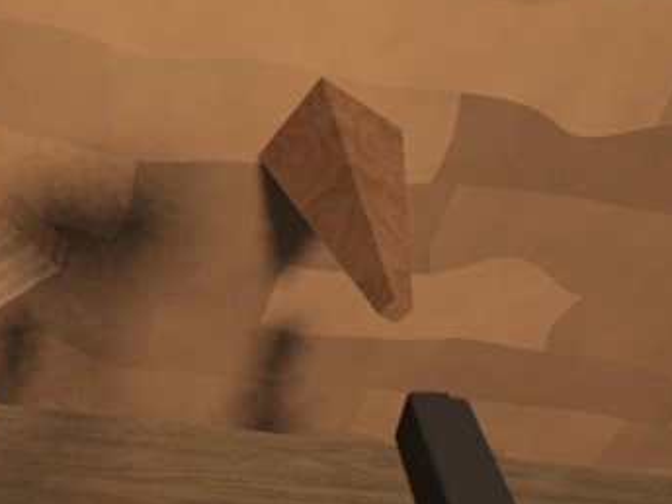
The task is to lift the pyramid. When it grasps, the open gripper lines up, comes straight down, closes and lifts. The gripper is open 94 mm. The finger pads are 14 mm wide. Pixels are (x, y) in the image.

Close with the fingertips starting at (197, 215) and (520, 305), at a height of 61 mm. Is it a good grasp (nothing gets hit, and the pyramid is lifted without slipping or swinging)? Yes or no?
Yes
